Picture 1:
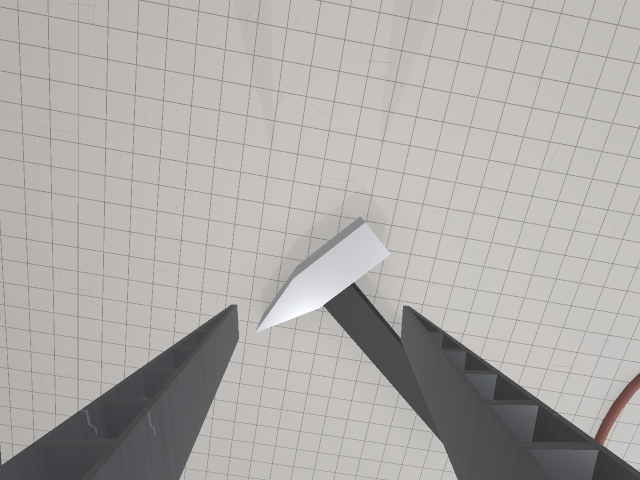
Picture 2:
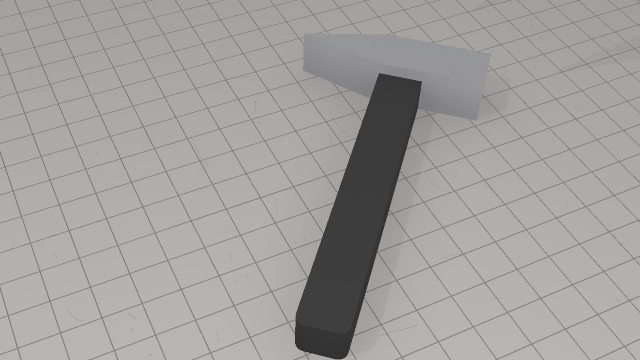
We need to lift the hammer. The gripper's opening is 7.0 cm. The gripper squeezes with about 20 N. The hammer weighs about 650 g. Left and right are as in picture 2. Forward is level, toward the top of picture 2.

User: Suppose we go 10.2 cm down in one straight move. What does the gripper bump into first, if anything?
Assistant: The hammer
